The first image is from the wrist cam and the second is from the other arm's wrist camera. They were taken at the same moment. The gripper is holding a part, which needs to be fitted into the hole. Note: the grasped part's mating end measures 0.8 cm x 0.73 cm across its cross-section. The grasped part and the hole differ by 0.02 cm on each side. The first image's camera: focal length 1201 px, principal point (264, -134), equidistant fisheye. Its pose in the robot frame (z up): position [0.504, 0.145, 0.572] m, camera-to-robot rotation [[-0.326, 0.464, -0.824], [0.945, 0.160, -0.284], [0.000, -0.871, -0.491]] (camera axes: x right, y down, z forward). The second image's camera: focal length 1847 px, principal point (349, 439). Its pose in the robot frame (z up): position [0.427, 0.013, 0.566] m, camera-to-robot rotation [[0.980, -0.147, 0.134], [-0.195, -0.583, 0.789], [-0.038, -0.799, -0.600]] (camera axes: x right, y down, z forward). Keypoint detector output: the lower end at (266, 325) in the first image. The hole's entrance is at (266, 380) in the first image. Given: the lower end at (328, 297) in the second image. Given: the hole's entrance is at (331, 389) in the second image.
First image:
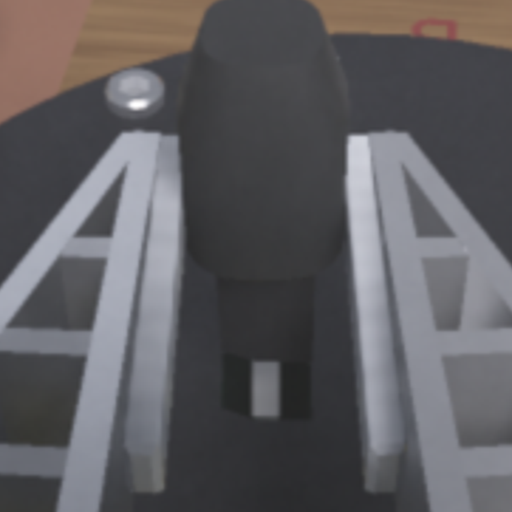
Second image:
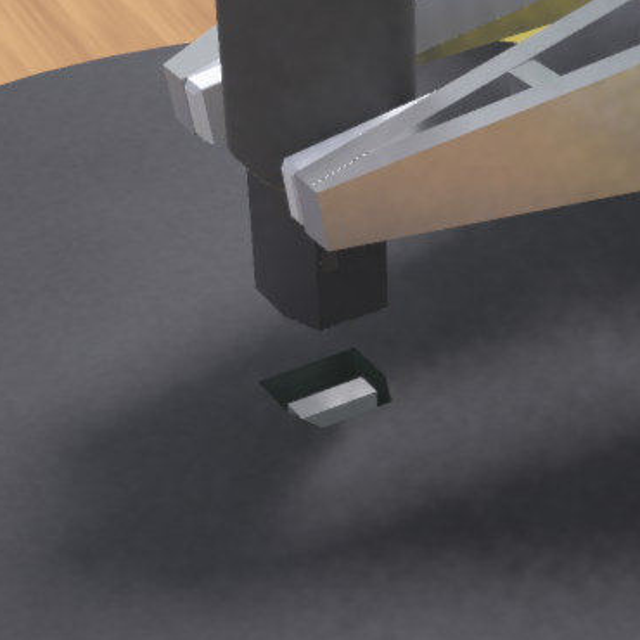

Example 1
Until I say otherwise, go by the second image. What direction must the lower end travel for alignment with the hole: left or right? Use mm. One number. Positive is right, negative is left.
0

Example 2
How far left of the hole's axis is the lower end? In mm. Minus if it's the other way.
0

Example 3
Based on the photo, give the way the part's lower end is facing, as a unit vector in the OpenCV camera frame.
[0.03, 0.79, 0.61]

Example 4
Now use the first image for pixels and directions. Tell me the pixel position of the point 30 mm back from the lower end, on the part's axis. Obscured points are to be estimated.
(262, 37)

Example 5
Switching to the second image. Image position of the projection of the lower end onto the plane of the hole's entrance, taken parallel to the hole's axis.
(333, 388)

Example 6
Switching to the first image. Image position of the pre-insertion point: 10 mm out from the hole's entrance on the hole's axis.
(266, 309)

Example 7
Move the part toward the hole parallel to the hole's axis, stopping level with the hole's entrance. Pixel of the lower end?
(266, 381)

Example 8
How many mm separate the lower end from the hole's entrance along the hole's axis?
8 mm

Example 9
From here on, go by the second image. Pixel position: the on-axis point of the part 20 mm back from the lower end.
(316, 41)
